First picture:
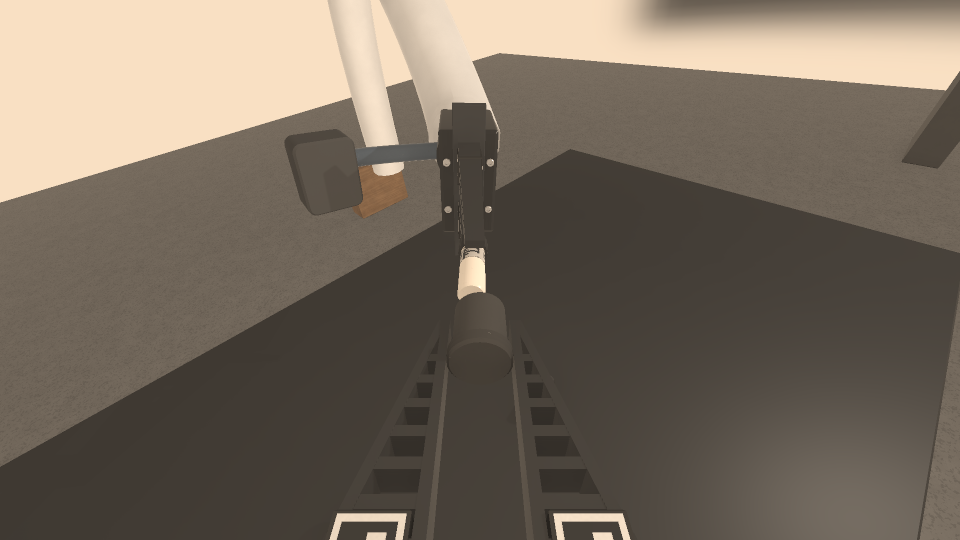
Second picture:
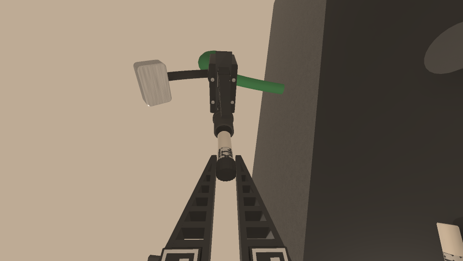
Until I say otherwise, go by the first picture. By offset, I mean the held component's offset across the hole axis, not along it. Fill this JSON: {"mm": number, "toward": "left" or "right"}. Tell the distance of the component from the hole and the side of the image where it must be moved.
{"mm": 4, "toward": "right"}
